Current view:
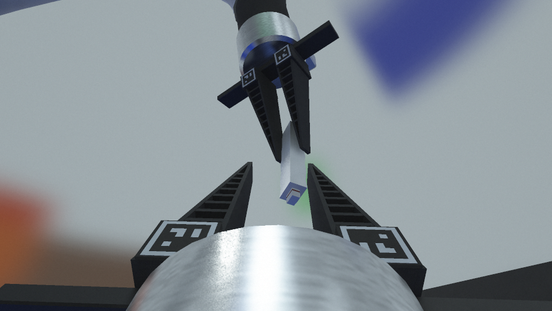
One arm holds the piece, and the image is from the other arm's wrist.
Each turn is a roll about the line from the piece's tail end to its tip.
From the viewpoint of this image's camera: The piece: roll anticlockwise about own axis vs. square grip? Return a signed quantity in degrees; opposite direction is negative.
31
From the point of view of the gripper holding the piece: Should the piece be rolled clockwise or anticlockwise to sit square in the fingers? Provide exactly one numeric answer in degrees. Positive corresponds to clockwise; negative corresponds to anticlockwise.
-31
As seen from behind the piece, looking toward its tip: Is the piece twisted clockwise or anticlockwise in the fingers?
Clockwise
